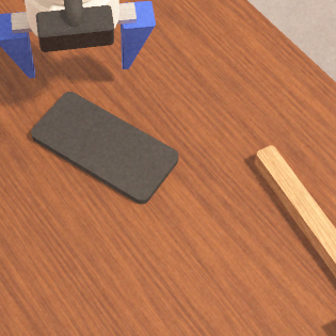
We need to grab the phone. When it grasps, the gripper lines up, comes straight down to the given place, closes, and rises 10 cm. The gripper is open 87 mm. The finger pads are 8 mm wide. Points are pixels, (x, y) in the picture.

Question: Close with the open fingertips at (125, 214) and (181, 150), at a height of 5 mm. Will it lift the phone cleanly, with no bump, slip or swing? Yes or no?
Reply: Yes
